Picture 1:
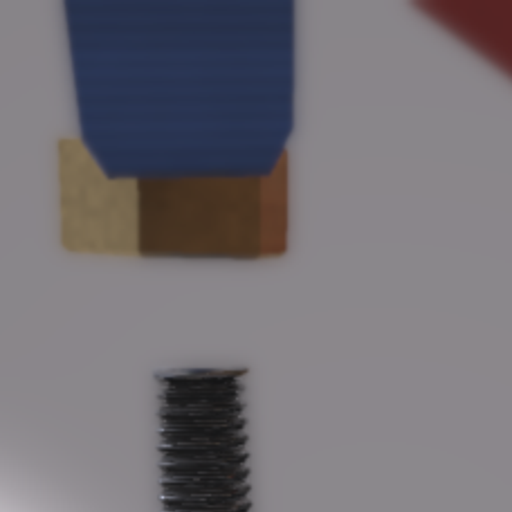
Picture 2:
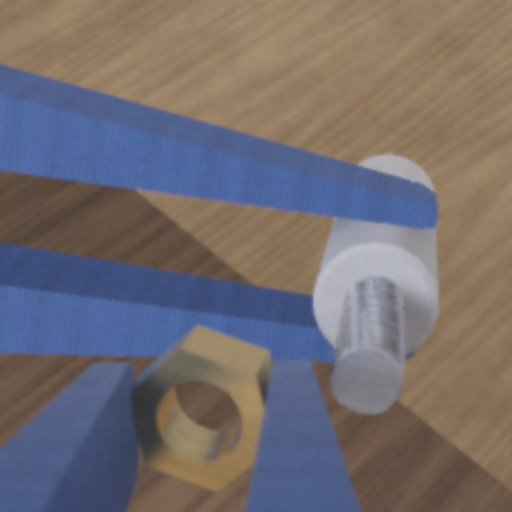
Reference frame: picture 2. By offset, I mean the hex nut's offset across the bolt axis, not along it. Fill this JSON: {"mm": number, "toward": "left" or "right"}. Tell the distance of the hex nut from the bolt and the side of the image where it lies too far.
{"mm": 11, "toward": "left"}

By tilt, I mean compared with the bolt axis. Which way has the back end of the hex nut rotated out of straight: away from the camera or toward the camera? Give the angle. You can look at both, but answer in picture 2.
Away from the camera, 3°

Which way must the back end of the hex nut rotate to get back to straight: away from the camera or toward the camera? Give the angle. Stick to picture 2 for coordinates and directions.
Toward the camera, 3°

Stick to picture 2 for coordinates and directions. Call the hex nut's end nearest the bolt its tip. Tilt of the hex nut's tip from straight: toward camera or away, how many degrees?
Toward, 3°

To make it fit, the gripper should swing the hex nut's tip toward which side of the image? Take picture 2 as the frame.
Left

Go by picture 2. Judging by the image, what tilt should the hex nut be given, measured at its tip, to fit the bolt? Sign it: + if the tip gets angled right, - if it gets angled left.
-3°
